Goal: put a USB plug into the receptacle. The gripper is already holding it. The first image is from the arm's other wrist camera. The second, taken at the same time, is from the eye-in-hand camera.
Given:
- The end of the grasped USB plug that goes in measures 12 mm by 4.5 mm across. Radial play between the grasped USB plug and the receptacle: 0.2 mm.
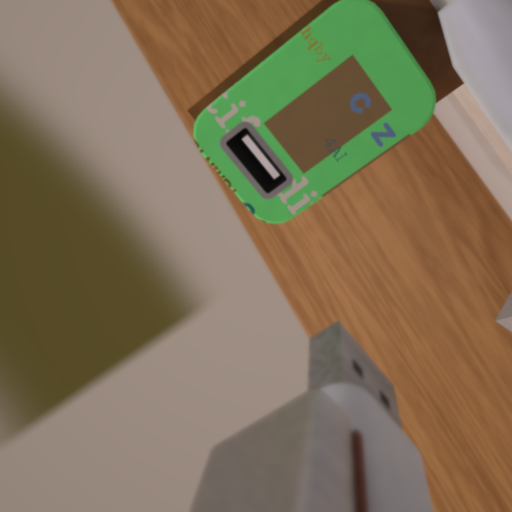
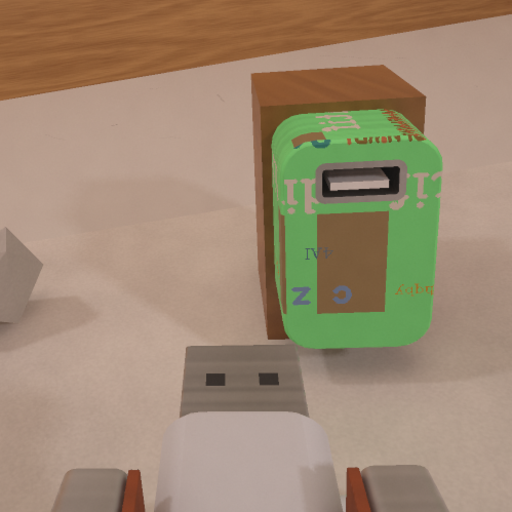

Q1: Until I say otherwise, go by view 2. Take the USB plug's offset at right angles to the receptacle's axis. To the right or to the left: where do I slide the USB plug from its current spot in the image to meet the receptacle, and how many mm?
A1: To the right, 22 mm
